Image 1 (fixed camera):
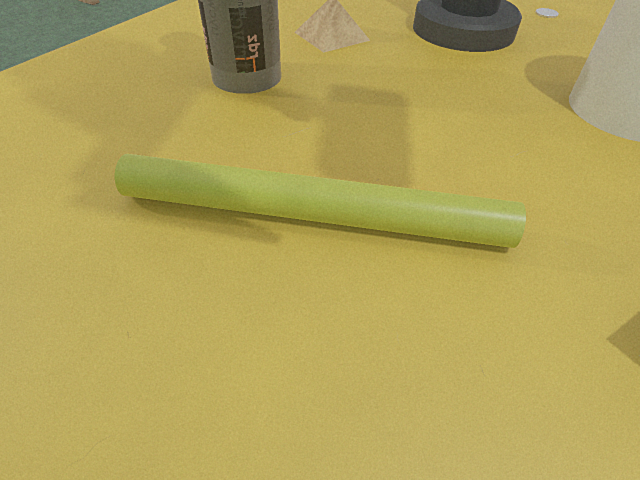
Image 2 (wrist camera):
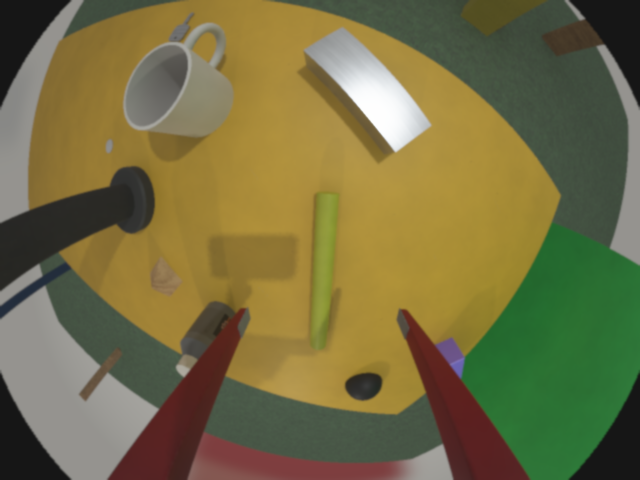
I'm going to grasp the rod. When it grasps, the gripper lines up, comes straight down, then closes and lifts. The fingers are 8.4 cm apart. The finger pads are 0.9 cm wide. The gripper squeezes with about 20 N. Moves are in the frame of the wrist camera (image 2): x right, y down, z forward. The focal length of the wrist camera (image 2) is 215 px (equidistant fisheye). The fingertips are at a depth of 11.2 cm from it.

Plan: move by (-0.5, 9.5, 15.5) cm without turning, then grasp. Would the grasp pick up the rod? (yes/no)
yes
